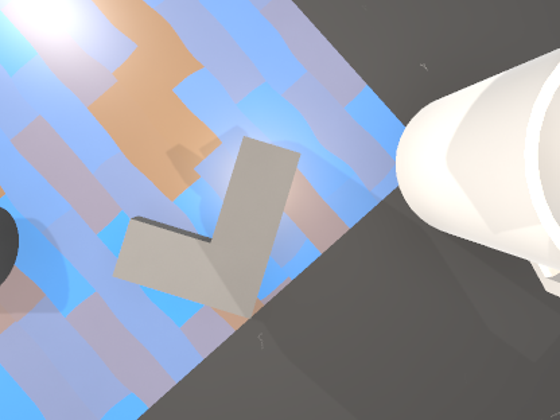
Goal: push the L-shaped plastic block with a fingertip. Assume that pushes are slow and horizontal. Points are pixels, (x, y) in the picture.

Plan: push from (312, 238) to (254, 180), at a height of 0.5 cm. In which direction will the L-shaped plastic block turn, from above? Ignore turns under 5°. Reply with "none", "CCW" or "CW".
CCW
